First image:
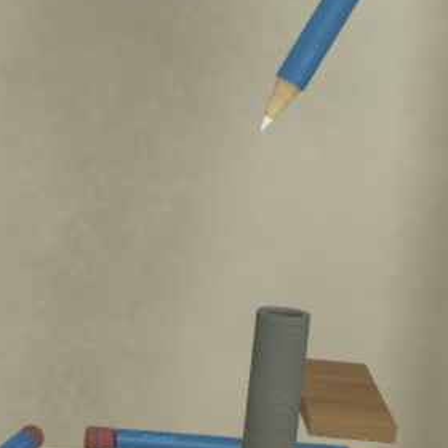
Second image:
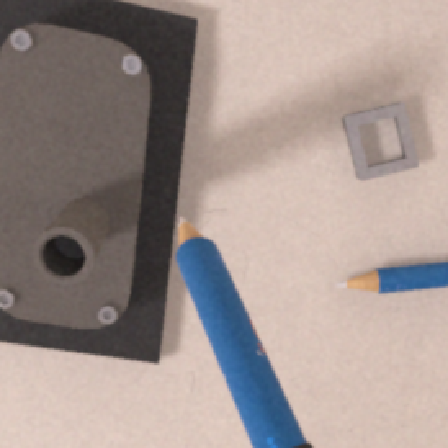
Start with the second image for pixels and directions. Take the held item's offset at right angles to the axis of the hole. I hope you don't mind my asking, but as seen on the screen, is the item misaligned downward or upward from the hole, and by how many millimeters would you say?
Upward, 12.0 mm
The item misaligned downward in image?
No
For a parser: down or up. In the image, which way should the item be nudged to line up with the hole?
down
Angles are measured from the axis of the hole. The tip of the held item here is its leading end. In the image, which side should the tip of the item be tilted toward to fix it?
Right
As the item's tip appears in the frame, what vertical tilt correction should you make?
Tip tilted down
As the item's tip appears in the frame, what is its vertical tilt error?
Tip tilted up
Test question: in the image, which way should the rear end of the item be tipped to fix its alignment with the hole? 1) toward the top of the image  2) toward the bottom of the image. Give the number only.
1
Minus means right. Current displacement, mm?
-26.7 mm
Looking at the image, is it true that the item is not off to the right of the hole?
No
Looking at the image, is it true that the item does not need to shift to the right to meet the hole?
Yes
